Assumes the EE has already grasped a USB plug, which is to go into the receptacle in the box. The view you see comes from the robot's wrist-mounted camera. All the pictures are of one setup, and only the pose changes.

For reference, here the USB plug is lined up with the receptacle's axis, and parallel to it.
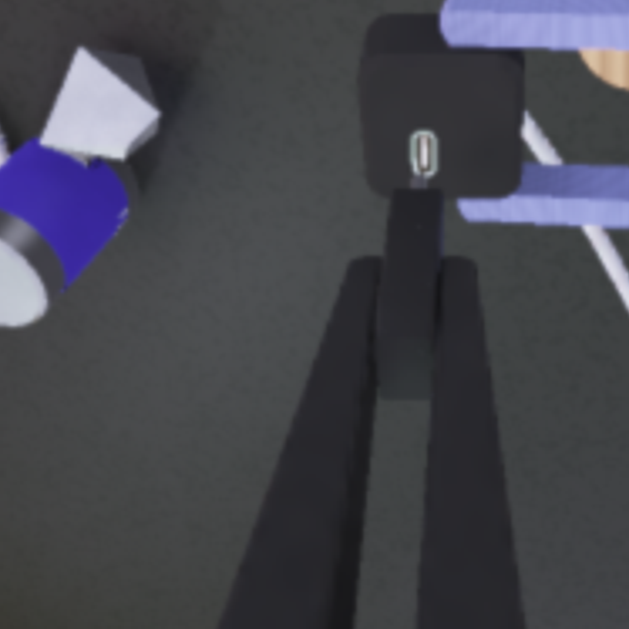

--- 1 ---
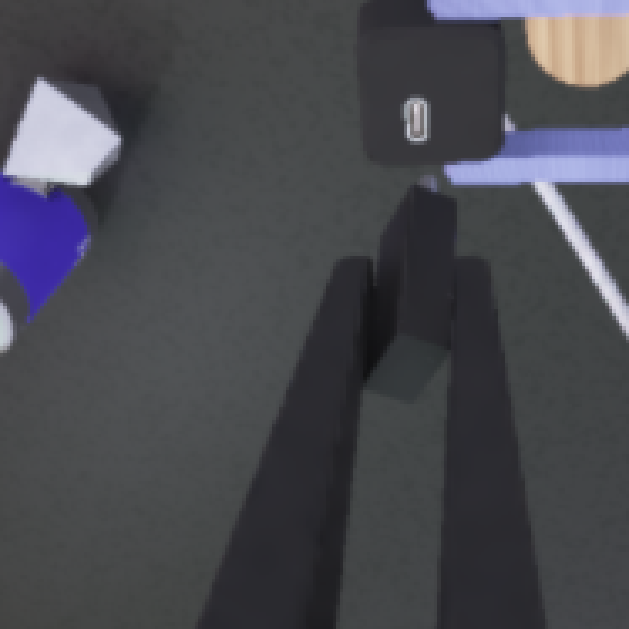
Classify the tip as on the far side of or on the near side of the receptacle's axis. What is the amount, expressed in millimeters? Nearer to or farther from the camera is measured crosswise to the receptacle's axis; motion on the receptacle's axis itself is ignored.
near side, 4.6 mm
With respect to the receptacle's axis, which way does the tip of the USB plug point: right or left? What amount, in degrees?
right, 5°
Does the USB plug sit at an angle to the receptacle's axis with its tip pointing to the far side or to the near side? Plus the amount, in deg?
near side, 3°
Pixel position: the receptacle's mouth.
[416, 120]

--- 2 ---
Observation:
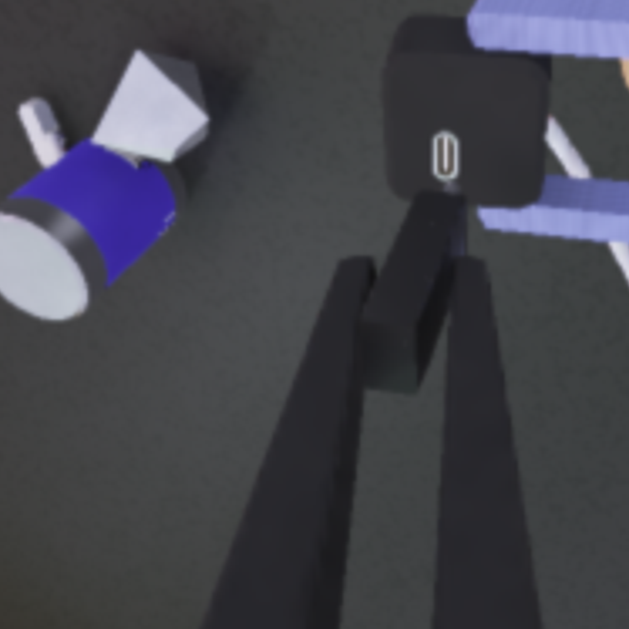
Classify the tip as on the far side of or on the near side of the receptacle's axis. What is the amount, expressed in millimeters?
far side, 2.3 mm
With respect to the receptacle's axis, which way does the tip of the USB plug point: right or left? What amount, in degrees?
right, 7°
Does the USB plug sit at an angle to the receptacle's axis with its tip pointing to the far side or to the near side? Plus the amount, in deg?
far side, 2°
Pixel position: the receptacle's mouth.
[445, 156]

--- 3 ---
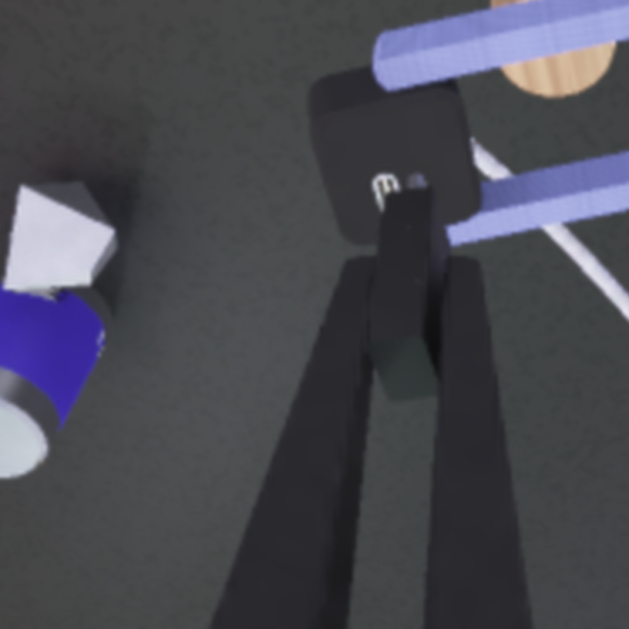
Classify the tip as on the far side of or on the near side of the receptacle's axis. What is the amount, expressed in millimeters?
near side, 11.7 mm
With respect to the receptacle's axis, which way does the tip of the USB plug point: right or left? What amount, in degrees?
right, 11°
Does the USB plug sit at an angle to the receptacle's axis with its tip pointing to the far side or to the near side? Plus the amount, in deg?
near side, 2°
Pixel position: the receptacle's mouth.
[388, 195]

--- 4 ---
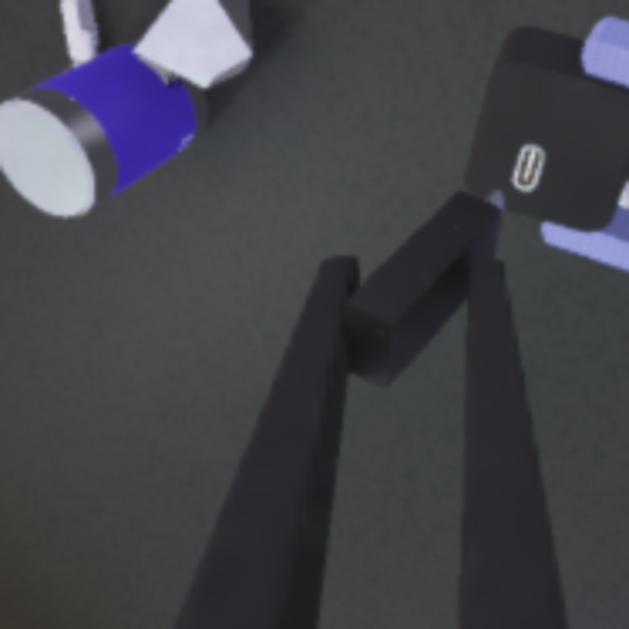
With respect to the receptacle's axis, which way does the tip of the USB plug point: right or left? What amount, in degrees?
right, 17°
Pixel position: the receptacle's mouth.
[528, 168]

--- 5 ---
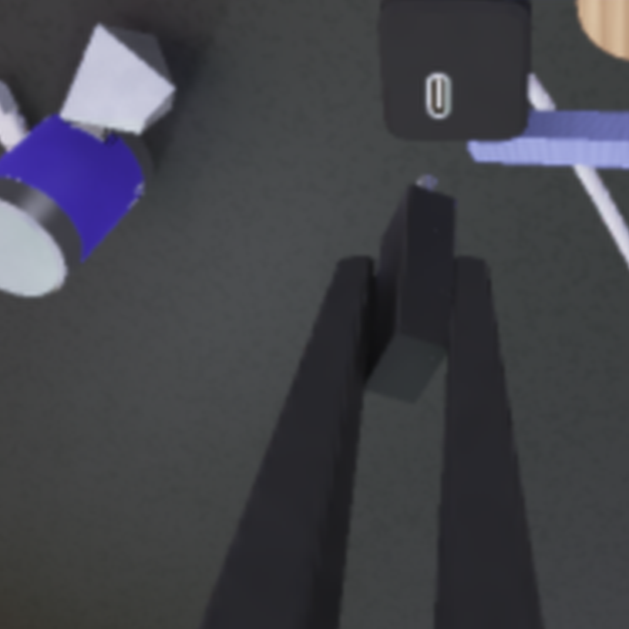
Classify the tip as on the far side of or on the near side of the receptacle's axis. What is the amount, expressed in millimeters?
far side, 0.9 mm
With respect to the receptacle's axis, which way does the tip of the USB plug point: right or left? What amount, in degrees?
0°
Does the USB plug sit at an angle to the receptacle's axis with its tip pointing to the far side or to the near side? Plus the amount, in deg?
0°
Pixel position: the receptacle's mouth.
[438, 95]

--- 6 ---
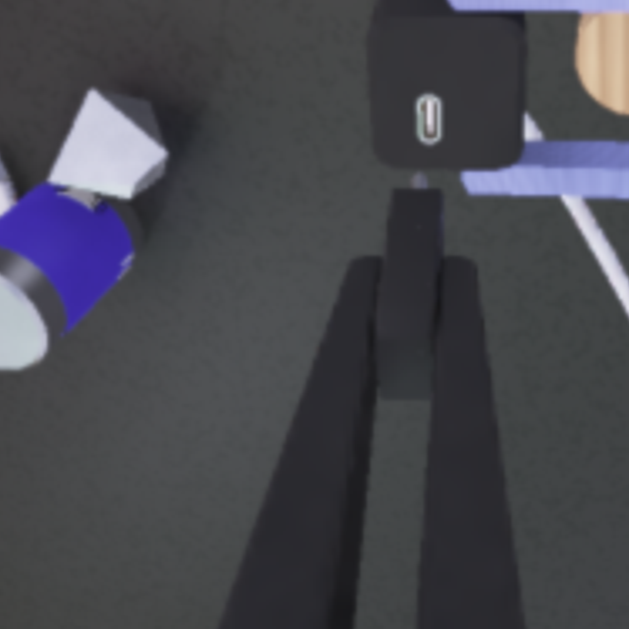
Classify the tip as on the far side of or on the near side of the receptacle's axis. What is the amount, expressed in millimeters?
far side, 3.9 mm
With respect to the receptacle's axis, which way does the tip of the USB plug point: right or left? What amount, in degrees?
left, 1°
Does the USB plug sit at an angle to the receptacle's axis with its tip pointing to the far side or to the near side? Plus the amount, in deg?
near side, 6°
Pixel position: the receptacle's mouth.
[429, 119]

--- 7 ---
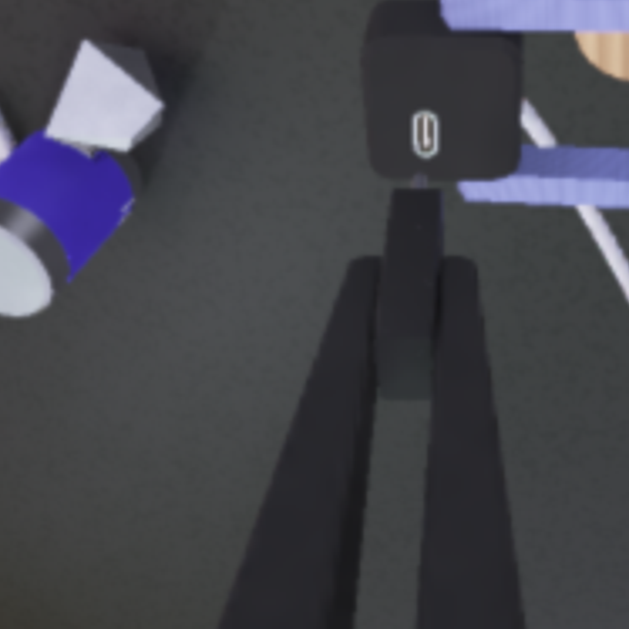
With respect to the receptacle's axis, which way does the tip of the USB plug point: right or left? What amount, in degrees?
0°
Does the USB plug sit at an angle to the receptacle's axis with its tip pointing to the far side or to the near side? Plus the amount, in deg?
0°
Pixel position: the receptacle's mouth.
[425, 134]
